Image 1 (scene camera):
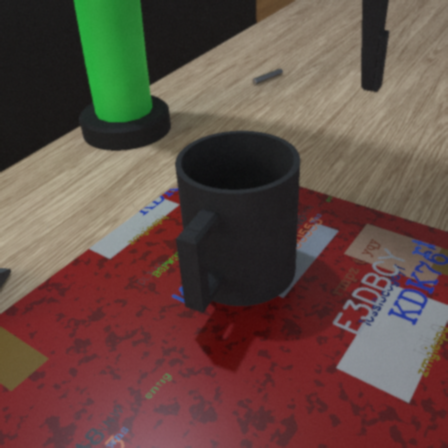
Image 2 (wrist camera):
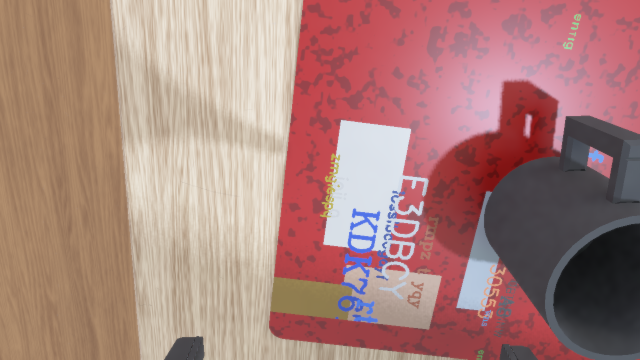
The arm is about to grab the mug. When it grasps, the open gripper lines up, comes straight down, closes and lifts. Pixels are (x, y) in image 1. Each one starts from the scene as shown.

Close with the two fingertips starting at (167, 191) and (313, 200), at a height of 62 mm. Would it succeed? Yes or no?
Yes

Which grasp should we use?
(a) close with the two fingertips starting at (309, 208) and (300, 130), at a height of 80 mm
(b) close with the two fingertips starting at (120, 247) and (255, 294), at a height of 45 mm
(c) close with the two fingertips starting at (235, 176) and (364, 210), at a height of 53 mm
(b)

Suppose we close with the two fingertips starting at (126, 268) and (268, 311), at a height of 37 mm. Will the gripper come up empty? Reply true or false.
false

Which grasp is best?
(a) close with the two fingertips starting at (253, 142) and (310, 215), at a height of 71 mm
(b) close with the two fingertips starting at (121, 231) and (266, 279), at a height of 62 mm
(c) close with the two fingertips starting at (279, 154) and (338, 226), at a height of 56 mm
(b)

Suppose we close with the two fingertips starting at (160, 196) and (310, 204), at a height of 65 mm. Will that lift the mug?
Yes.

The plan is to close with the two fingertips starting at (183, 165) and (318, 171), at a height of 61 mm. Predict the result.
It slips out as the fingers close.
